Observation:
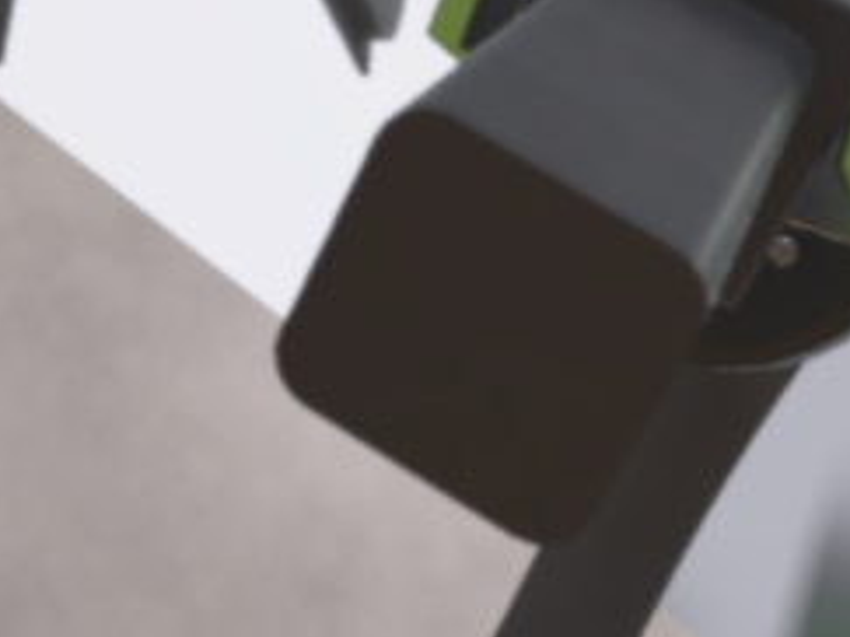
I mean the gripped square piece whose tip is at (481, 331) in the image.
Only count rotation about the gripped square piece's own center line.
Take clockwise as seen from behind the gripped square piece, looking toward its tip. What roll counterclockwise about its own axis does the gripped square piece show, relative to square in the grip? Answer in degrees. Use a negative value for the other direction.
15
